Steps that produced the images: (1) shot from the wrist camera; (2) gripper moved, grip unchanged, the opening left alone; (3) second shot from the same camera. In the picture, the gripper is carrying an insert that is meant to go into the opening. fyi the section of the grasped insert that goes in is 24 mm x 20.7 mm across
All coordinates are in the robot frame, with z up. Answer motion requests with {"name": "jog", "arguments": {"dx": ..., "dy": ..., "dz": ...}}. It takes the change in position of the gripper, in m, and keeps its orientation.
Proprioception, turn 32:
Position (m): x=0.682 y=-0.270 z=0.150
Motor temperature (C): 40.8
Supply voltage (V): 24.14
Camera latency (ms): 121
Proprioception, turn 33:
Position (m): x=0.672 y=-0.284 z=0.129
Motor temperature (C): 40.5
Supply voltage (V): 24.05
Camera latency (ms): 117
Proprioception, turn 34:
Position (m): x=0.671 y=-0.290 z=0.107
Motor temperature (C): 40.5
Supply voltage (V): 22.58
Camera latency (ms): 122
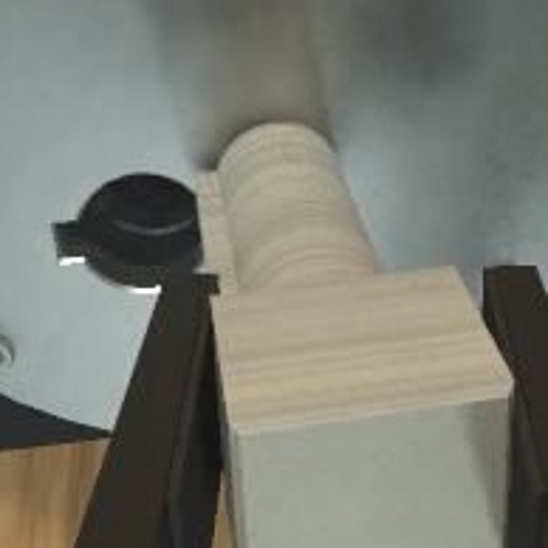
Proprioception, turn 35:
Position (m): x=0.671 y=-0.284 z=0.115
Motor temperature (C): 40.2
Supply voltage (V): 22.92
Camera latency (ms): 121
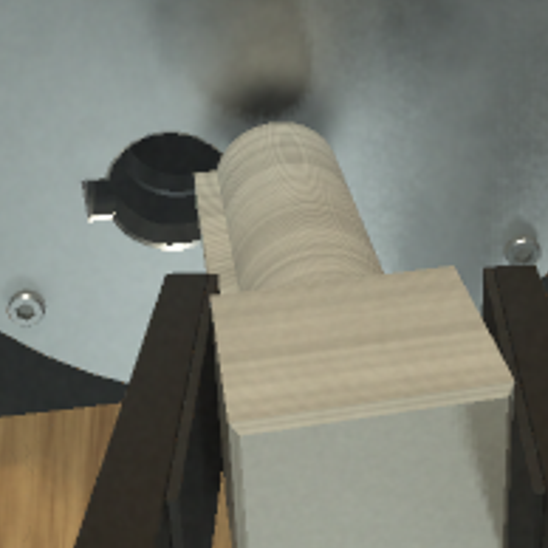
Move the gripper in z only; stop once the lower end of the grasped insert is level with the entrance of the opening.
{"name": "jog", "arguments": {"dx": 0.000, "dy": 0.000, "dz": -0.009}}
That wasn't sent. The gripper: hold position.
{"name": "jog", "arguments": {"dx": 0.000, "dy": 0.000, "dz": 0.000}}
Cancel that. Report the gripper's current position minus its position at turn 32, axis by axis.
x=-0.011 y=-0.014 z=-0.035
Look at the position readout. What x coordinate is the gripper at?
0.671 m
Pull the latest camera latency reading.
121 ms
